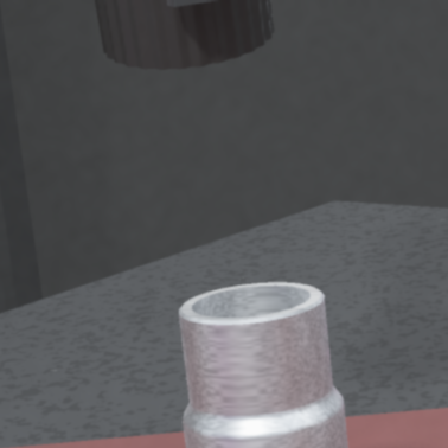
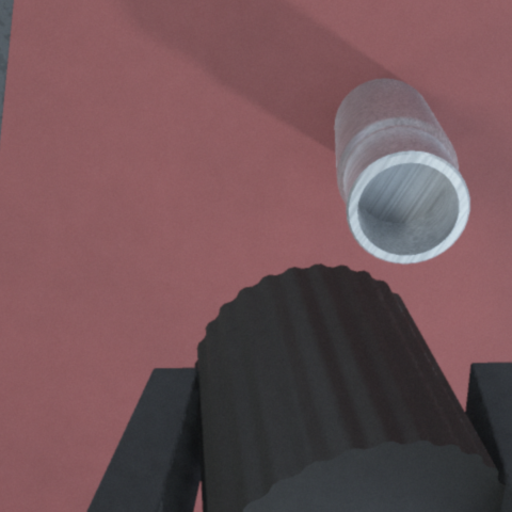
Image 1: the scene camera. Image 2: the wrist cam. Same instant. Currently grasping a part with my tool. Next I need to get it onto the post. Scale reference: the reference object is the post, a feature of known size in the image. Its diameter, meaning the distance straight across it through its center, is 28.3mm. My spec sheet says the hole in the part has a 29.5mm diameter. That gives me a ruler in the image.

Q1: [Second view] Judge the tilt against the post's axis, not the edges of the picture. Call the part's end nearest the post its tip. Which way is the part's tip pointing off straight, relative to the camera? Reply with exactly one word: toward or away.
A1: toward
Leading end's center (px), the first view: [189, 38]
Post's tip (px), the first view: [251, 301]
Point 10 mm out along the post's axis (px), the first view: [245, 251]
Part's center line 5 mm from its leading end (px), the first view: [185, 14]
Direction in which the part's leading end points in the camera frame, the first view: [0.07, 0.88, 0.48]
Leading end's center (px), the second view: [307, 356]
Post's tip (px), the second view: [408, 210]
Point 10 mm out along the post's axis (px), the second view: [414, 230]
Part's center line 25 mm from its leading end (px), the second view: [350, 502]
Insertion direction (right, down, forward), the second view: [0.00, -0.40, 0.91]
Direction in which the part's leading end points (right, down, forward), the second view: [-0.23, -0.46, 0.86]
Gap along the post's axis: 49.5 mm
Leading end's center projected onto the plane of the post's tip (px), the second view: [313, 218]
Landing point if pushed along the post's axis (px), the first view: [217, 279]

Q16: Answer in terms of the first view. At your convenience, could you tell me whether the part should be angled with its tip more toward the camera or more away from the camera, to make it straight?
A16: Toward

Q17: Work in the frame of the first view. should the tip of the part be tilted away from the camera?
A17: no
